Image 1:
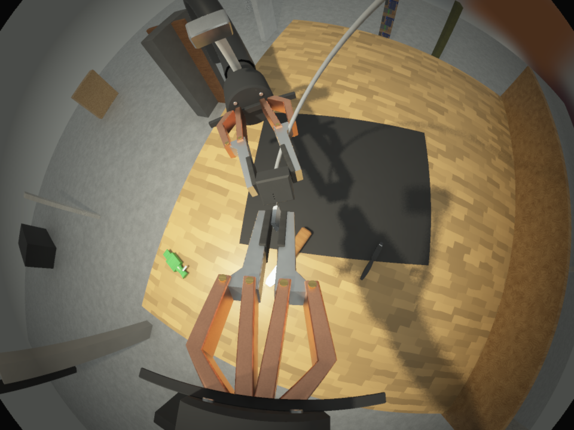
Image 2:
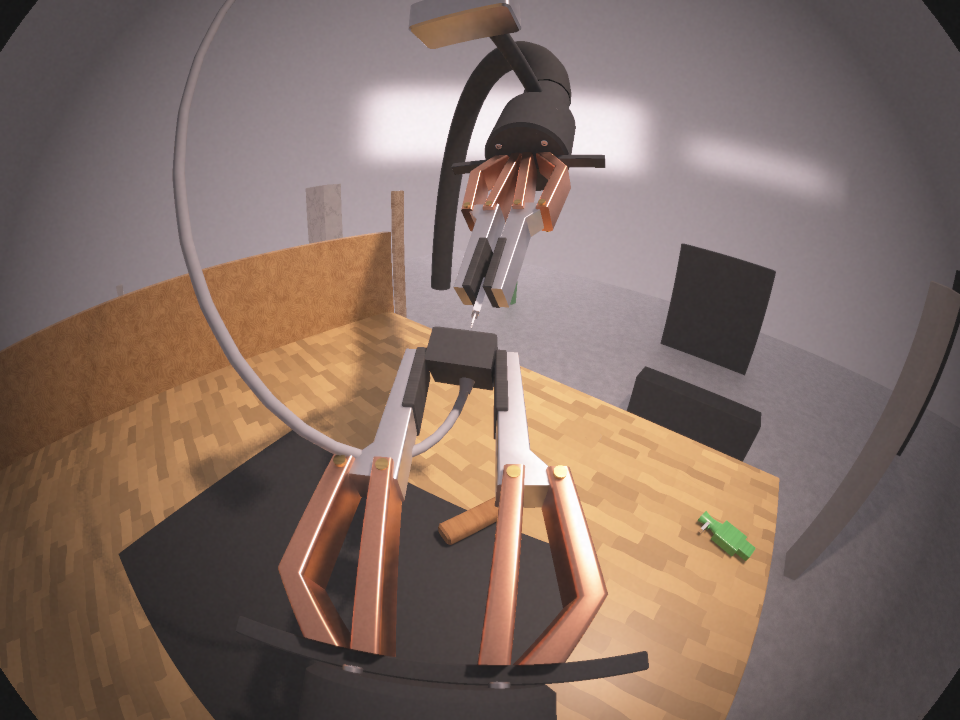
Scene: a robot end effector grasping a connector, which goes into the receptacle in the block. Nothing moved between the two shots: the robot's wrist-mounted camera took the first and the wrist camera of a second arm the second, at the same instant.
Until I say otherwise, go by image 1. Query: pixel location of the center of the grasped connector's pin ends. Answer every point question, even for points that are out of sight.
(278, 204)

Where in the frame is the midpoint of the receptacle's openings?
(273, 196)

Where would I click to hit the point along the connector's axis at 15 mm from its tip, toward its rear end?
(276, 216)

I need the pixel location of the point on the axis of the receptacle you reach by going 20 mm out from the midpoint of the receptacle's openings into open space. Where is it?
(273, 211)

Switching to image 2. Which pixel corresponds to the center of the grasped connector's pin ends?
(471, 325)

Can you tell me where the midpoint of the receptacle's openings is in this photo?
(474, 347)

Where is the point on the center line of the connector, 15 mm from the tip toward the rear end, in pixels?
(479, 301)

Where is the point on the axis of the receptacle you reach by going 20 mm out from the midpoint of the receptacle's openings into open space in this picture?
(481, 313)

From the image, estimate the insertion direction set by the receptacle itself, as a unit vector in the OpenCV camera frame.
[-0.18, 0.90, -0.41]

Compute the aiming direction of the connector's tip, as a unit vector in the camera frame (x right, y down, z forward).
[-0.26, 0.89, -0.37]

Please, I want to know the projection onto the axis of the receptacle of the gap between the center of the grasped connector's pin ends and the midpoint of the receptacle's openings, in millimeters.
12.1

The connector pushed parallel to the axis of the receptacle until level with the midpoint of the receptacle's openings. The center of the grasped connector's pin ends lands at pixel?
(466, 346)

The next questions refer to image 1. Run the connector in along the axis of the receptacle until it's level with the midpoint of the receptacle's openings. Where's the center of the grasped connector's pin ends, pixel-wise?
(278, 196)

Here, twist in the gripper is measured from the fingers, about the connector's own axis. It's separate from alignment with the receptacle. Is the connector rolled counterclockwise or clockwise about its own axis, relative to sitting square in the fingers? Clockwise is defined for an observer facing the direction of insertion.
Counterclockwise

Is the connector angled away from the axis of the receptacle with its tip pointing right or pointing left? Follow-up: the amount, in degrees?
5 degrees right

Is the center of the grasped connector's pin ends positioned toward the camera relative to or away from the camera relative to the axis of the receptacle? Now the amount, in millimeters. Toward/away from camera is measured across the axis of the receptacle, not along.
0.5 mm toward

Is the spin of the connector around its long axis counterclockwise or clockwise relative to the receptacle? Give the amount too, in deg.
Hard to tell from this view: probably between 11 degrees clockwise and 24 degrees counterclockwise. I'd look again from closer, or from another side.
